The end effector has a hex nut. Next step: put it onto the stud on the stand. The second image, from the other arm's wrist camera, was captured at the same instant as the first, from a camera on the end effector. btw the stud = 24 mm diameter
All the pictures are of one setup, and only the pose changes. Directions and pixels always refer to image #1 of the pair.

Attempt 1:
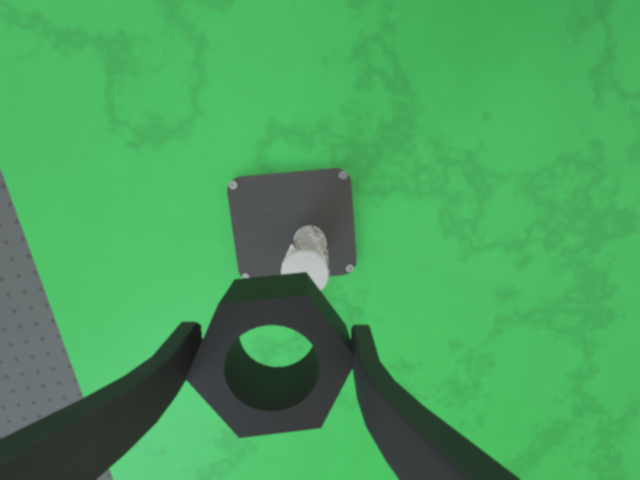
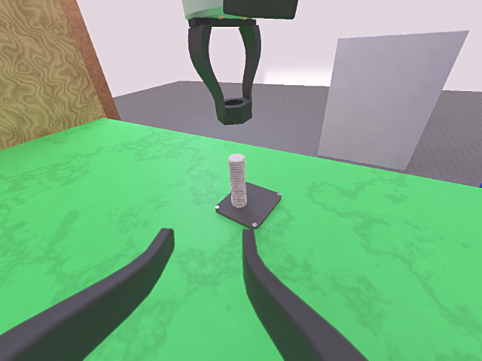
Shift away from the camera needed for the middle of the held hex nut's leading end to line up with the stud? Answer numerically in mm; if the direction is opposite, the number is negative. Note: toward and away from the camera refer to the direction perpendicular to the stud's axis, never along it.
-5.1
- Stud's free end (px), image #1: (304, 273)
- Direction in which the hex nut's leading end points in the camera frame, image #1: [-0.06, -0.19, 0.98]

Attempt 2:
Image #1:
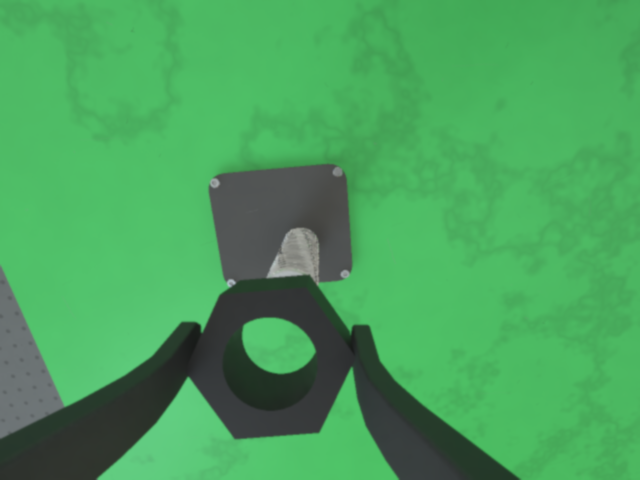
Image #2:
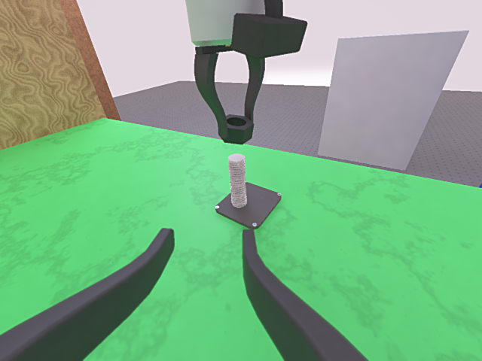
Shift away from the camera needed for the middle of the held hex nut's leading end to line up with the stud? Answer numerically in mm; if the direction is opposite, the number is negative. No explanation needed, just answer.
-0.1
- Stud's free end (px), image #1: (289, 295)
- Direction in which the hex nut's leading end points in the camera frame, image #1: [0.01, -0.06, 1.00]

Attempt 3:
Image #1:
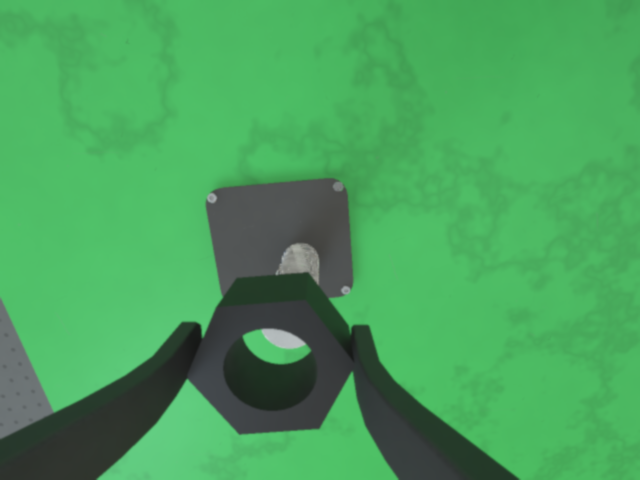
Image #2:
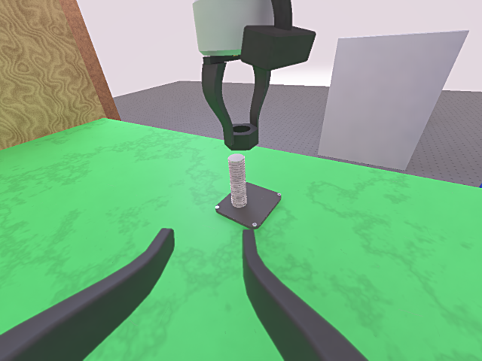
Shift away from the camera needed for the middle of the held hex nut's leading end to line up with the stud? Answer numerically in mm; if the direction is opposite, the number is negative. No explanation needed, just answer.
+9.8
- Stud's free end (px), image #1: (288, 323)
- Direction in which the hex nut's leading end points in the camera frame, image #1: [0.00, -0.25, 0.97]
